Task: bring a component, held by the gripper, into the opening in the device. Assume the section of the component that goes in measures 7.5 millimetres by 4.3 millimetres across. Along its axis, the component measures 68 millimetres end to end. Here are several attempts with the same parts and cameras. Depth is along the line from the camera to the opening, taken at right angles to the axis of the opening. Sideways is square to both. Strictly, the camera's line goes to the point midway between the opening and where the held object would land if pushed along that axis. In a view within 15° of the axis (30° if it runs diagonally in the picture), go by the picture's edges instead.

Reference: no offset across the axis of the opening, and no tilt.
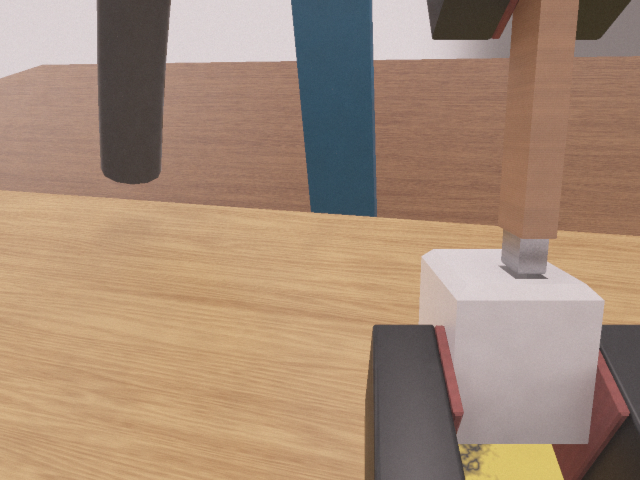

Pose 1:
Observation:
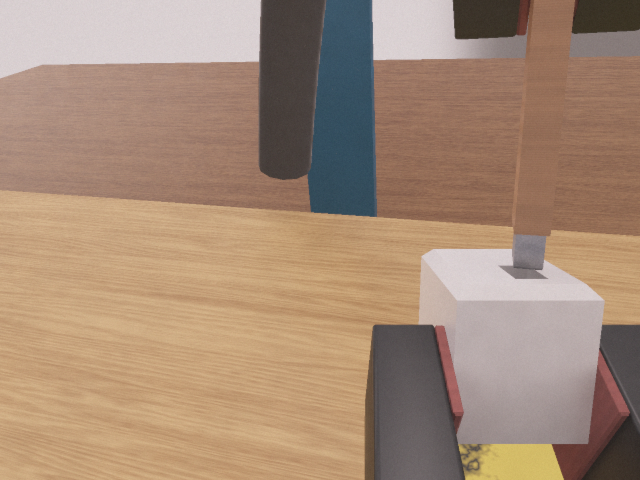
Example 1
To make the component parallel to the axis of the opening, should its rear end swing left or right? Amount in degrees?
1° left

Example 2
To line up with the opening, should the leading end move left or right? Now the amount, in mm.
0.5 mm left

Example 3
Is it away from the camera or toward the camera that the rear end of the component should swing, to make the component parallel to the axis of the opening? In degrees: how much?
2° away
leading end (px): (526, 262)
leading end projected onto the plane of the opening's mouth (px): (525, 269)
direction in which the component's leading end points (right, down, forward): [0.01, 0.97, 0.25]

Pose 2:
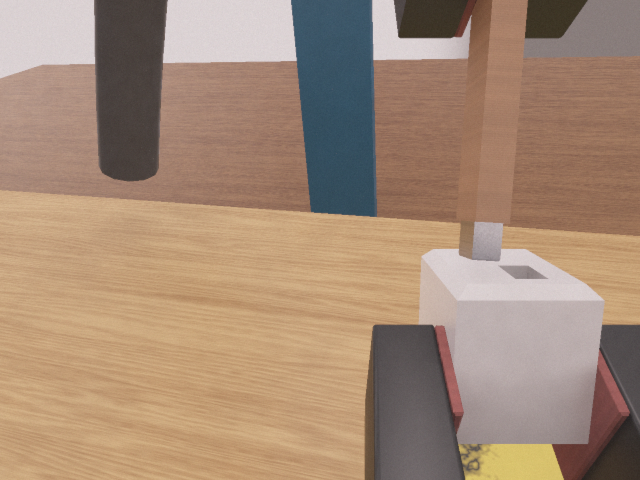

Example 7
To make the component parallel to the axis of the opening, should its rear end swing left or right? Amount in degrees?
0°

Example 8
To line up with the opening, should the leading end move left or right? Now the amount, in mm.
6.7 mm right

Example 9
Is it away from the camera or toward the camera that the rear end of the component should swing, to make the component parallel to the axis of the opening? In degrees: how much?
9° toward
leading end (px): (478, 258)
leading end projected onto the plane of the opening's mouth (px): (477, 272)
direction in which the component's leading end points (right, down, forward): [-0.06, 1.00, 0.06]
